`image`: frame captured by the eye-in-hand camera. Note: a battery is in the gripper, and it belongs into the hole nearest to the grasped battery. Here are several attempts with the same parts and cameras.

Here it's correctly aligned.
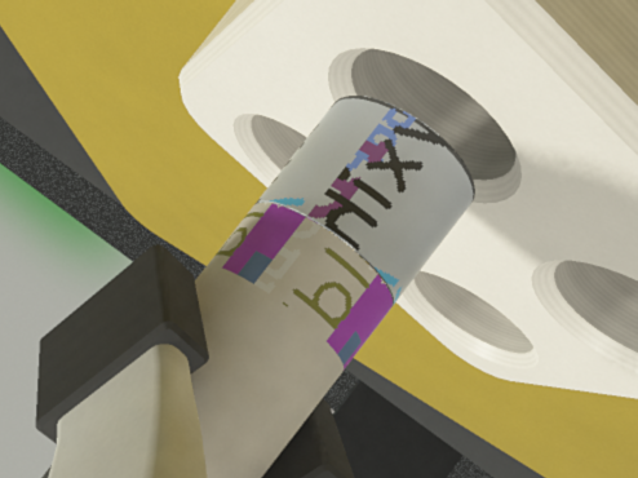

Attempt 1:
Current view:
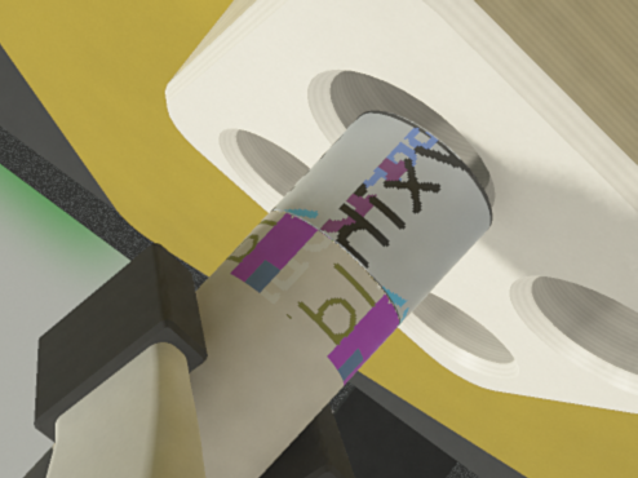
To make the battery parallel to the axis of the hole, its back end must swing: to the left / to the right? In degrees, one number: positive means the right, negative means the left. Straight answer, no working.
5.1
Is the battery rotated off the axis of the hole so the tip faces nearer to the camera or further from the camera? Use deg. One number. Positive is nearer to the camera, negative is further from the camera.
1.4
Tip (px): [424, 171]
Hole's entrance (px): [397, 148]
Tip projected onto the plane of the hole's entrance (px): [432, 161]

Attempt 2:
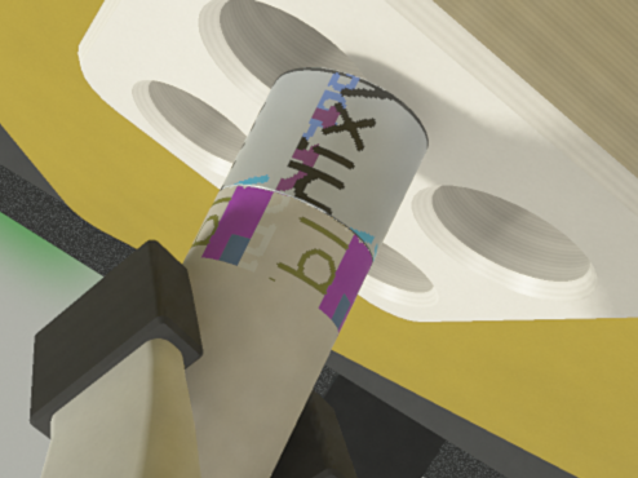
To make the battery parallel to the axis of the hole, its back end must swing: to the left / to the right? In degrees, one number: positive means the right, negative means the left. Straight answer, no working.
-6.6
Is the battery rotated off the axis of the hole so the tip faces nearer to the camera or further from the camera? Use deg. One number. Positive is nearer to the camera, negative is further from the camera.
-2.1
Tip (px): [350, 116]
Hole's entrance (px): [286, 72]
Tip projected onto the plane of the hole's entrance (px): [361, 98]

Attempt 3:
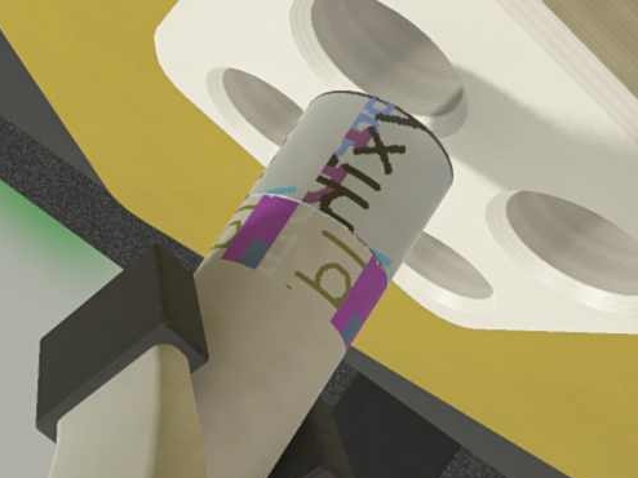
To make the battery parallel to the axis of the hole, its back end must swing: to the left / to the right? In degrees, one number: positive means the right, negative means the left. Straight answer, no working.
-3.6
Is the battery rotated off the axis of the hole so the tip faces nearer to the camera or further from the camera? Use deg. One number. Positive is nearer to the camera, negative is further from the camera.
-5.9
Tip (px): [379, 145]
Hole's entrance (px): [375, 67]
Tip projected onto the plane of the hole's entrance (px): [422, 88]
